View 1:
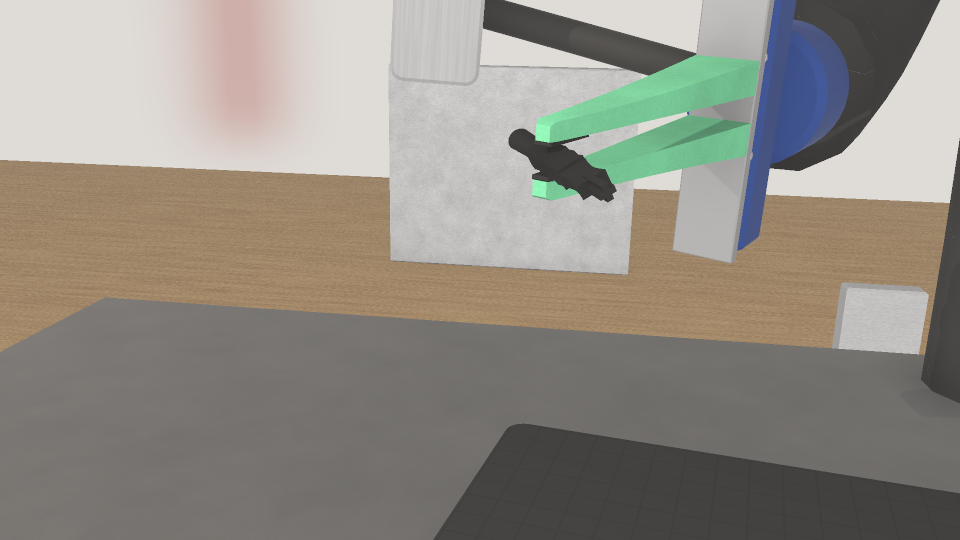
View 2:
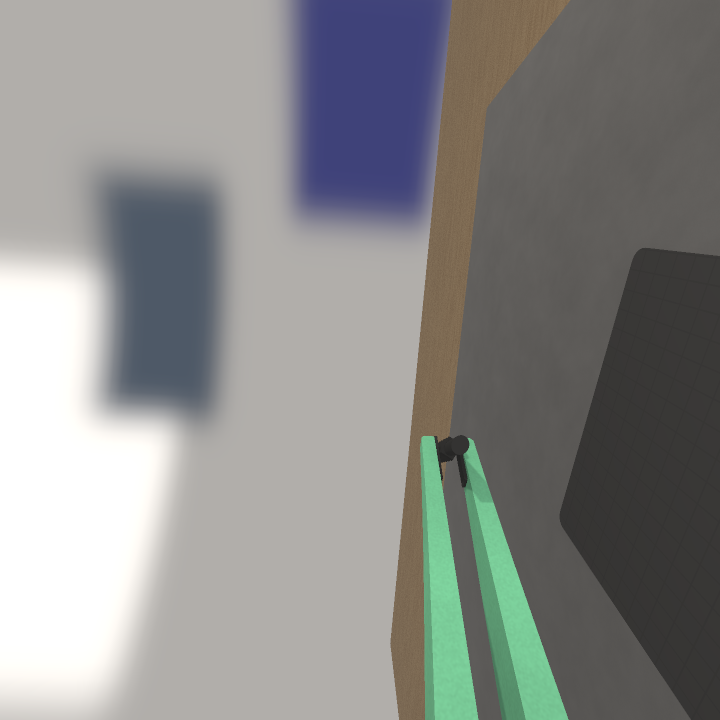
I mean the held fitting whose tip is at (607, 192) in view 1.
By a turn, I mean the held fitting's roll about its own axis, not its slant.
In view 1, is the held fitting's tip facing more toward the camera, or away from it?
Toward
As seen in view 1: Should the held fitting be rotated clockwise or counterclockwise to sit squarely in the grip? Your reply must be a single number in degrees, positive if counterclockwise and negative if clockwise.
-30
